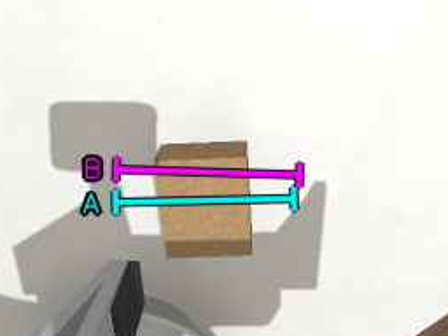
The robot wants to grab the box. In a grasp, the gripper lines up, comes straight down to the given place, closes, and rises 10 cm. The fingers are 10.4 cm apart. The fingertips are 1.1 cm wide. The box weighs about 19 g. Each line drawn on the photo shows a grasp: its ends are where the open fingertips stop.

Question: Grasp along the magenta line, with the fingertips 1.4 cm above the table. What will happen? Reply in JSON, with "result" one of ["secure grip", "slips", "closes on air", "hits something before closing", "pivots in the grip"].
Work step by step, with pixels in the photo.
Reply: Open fingertips: (116, 169) and (299, 175)
Way in: clear.
The fingers overlap it by 1.1 cm from their tips.
Width at the pads: 5.0 cm
Once gripped, the pads press on it head-on.
Weight: about 19 g
Center of mass: (206, 200), 1.9 cm horizontally from the middle of where it's gripped
The pads can hold that.
Answer: {"result": "secure grip"}
